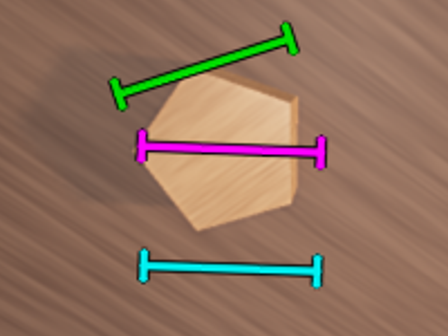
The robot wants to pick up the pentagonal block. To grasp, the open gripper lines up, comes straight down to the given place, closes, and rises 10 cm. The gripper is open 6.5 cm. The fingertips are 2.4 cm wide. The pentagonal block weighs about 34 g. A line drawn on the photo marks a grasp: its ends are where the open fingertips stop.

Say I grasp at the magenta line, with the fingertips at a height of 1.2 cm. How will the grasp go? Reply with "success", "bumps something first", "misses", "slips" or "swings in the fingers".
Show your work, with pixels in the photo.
Open fingertips: [141, 146] and [320, 152]
Way in: clear.
The fingers overlap it by 1.6 cm from their tips.
Width at the pads: 5.3 cm
Once gripped, the pads press on it head-on.
Weight: about 34 g
Center of mass: [228, 146], 0.2 cm horizontally from the middle of where it's gripped
The pads can hold that.
Answer: success
